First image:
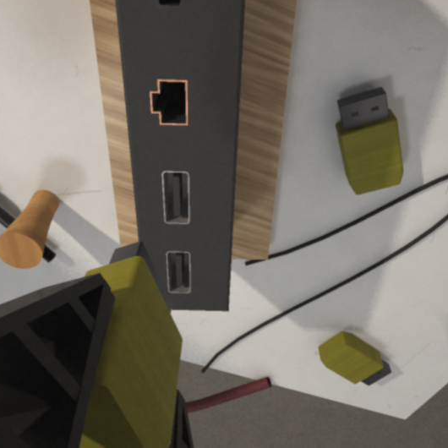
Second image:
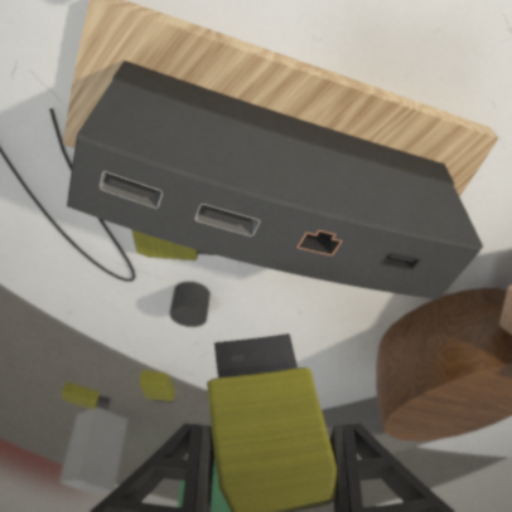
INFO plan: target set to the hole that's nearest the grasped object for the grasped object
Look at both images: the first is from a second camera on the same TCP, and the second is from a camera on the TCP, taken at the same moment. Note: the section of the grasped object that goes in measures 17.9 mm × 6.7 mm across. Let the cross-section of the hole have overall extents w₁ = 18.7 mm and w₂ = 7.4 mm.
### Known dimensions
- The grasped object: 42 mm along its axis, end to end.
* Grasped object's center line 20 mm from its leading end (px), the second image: (265, 418)

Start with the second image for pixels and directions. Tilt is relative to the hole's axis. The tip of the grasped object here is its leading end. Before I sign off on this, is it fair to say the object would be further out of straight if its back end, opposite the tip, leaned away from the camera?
Yes

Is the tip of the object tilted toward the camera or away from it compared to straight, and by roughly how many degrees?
Toward the camera, 3°
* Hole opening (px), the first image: (176, 198)

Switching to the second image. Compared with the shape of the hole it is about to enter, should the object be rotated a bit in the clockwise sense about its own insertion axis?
Yes

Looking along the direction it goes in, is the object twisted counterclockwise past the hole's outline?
Yes.
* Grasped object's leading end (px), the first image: (144, 277)
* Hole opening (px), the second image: (227, 220)

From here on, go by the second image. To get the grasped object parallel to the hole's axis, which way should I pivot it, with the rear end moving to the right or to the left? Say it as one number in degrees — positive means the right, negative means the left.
-10

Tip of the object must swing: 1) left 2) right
2
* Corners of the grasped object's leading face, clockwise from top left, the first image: (113, 248), (142, 240), (172, 304), (146, 312)
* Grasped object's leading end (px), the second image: (252, 344)
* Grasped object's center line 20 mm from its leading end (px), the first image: (128, 337)
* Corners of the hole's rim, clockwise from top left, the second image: (201, 203), (260, 220), (252, 236), (195, 219)
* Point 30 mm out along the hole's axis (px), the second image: (219, 296)
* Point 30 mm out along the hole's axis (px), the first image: (166, 263)

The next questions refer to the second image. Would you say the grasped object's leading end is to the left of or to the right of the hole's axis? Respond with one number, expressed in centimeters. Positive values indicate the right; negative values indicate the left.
0.91
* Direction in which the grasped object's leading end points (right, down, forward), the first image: [0.01, -0.44, 0.90]
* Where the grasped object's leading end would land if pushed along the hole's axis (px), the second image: (256, 221)
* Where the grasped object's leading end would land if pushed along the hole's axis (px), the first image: (164, 174)
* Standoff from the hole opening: 4.47 cm

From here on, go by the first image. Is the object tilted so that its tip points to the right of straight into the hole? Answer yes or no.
yes

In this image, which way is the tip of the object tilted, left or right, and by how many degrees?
Right, 2 degrees
